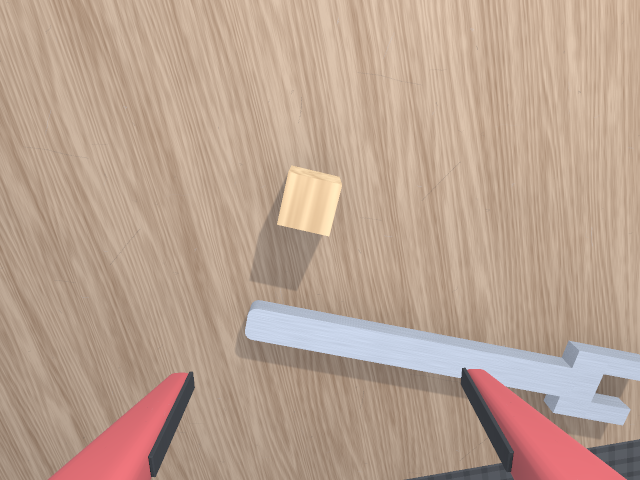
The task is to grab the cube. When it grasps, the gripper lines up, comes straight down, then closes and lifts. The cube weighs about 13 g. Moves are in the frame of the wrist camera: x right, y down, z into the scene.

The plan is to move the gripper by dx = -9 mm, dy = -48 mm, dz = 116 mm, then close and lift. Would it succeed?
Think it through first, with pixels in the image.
Open fingertips: (237, 228) and (379, 226)
Their height above the table: 8 mm
Way in: clear.
The fingers overlap it by 20 mm from their tips.
They only catch its edge, so the first finger pushes it aside.
Answer: No

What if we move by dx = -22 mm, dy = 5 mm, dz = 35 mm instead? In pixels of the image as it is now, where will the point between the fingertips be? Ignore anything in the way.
(267, 362)

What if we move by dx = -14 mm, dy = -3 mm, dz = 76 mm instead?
(295, 319)

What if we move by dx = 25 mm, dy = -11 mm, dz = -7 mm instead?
(416, 347)

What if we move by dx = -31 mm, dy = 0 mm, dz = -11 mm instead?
(215, 389)
